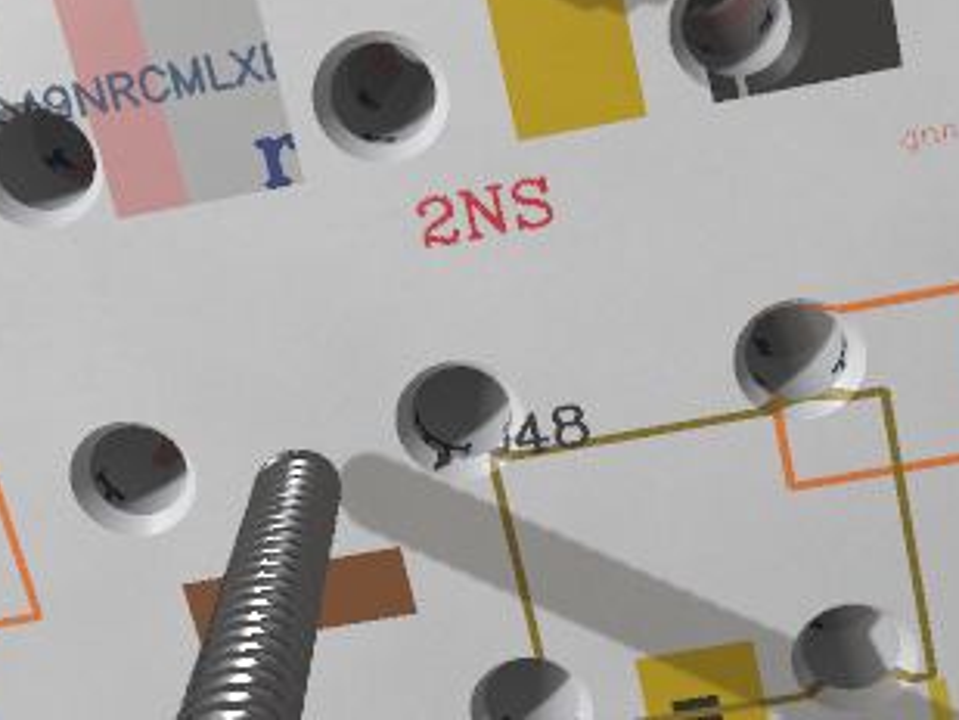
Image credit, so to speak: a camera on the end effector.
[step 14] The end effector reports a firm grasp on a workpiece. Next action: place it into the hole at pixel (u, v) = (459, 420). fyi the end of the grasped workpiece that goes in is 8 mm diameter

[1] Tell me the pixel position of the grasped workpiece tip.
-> (298,488)
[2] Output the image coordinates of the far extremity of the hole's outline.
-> (446,465)
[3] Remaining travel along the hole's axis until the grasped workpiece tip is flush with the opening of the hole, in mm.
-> 4.3 mm
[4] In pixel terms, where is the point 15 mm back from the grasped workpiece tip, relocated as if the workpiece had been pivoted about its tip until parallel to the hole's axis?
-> (245,620)
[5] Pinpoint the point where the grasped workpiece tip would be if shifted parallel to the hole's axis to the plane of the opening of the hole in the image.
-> (310,458)
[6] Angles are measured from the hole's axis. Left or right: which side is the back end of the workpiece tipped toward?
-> Right
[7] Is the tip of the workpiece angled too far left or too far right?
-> Too far left
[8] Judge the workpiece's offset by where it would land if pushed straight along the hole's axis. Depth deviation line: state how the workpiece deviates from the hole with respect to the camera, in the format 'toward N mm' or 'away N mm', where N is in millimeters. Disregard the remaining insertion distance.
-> away 7.9 mm
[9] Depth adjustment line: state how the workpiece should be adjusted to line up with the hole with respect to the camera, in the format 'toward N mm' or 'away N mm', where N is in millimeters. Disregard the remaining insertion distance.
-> toward 7.9 mm
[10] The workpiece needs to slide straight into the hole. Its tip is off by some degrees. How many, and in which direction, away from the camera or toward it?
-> 6.2 degrees, away from the camera.
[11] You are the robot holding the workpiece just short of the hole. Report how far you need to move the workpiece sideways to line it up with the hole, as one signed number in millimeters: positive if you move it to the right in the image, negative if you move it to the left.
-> +12.4 mm
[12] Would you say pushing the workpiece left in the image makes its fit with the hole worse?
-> Yes
